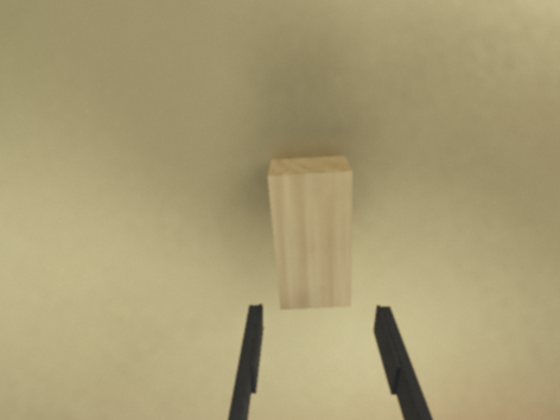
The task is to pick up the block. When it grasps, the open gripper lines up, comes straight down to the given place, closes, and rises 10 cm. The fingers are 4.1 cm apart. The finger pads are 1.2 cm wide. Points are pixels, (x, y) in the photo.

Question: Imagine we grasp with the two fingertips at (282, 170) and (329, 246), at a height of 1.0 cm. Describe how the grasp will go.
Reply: A finger hits the block on the way in.
